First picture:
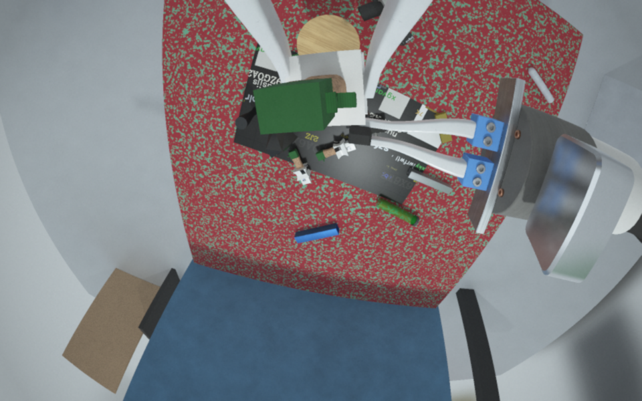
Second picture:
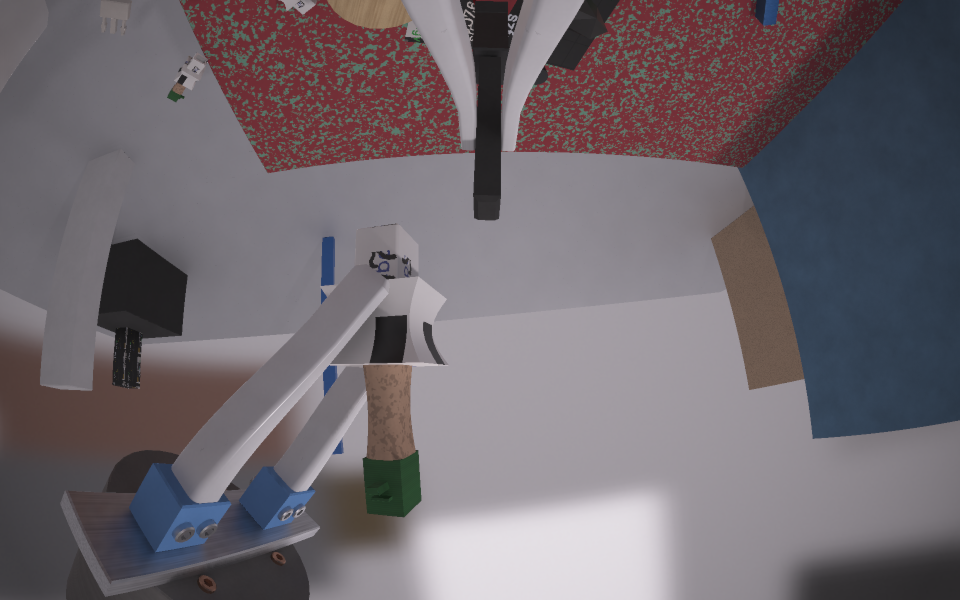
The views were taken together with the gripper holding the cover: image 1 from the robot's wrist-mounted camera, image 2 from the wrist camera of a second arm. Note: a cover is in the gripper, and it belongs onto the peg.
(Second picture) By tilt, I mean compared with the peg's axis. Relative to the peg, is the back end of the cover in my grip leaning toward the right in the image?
Yes

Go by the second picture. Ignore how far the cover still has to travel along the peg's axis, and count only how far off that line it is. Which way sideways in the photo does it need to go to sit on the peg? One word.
right

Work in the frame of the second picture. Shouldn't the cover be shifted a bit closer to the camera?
Yes

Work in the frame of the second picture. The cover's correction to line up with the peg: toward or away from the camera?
Toward

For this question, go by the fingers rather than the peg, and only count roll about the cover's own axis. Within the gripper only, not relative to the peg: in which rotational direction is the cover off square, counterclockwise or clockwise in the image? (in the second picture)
Counterclockwise

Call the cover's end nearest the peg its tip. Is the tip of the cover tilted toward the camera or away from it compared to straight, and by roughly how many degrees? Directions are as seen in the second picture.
Toward the camera, 4°

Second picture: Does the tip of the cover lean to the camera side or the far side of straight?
It leans to the camera side, by 4°.

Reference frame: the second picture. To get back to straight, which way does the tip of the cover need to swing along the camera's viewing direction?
Away from the camera

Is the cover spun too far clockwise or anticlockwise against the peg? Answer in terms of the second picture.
anticlockwise

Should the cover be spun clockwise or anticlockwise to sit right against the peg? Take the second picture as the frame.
clockwise
